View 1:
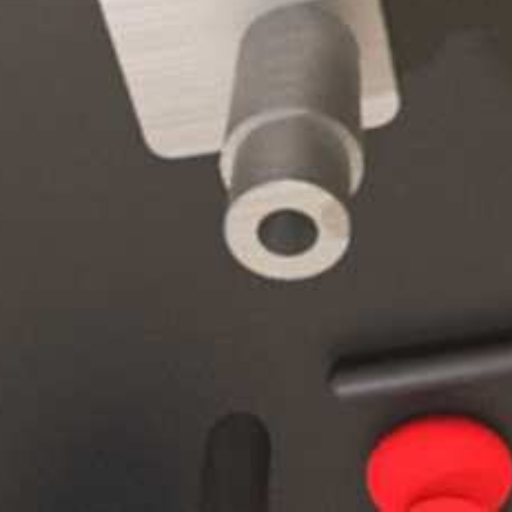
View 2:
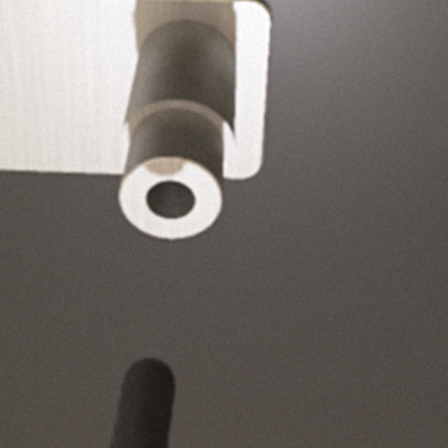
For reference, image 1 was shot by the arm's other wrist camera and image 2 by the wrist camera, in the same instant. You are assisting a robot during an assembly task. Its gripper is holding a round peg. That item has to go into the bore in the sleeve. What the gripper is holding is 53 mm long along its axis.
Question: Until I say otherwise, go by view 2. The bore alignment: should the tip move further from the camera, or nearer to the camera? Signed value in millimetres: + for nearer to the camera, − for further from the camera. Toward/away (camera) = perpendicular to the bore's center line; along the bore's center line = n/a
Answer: 5

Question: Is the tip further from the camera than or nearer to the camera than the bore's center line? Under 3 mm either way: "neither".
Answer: further

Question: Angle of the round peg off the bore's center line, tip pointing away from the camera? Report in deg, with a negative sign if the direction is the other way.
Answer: 1

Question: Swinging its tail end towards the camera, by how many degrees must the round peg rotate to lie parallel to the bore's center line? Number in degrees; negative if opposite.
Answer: -1

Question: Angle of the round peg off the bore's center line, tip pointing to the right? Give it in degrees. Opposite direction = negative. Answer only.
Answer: 2
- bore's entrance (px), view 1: (287, 232)
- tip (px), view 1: (240, 420)
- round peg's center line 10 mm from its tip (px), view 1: (234, 490)
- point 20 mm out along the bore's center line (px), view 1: (281, 335)
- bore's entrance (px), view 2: (170, 200)
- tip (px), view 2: (152, 364)
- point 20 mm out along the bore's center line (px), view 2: (160, 280)
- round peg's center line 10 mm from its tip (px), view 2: (143, 421)
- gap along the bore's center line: 33 mm
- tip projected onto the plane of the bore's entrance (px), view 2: (169, 218)
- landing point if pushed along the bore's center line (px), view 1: (258, 236)
